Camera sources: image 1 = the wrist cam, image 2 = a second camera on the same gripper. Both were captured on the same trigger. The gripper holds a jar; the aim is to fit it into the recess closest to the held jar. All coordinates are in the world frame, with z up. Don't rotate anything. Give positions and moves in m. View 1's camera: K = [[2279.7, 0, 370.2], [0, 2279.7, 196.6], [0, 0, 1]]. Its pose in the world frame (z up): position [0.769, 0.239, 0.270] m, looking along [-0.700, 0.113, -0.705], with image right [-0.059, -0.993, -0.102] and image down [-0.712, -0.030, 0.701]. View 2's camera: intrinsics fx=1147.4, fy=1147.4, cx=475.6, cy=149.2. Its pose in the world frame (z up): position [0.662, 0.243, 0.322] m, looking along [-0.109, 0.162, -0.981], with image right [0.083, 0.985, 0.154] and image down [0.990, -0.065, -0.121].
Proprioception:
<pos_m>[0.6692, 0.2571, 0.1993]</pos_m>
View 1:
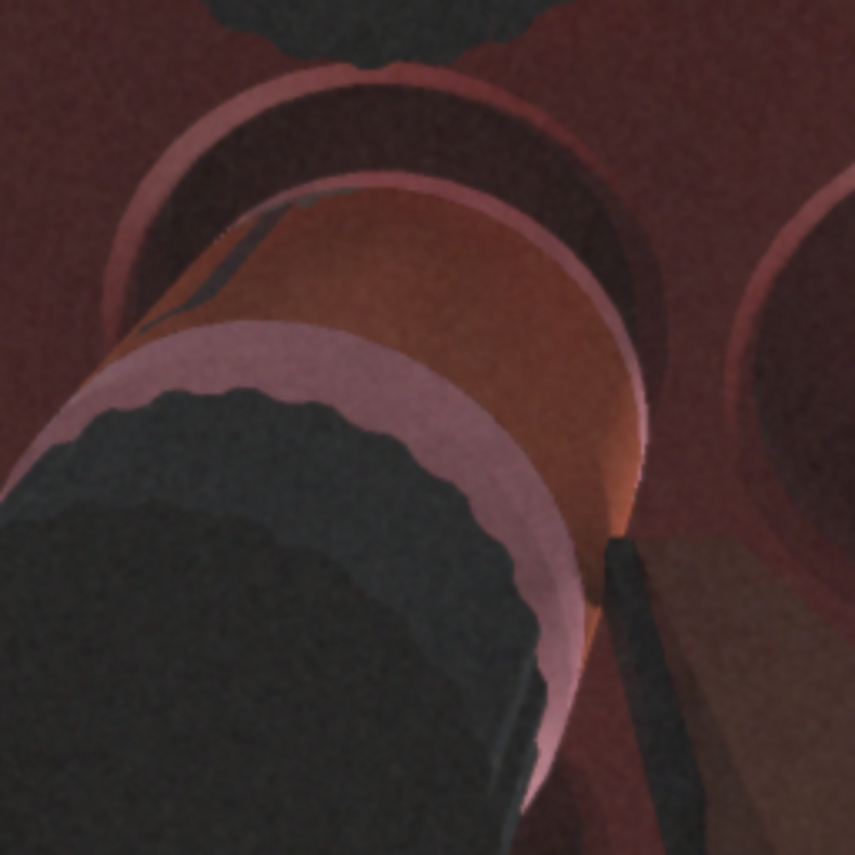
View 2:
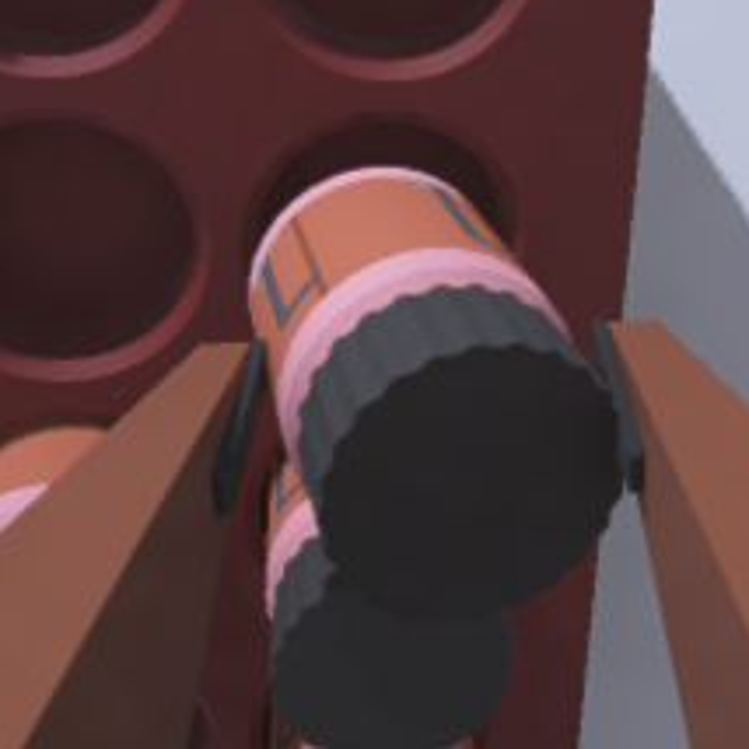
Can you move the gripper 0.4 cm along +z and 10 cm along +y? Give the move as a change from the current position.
[0.0000, 0.1000, 0.0040]
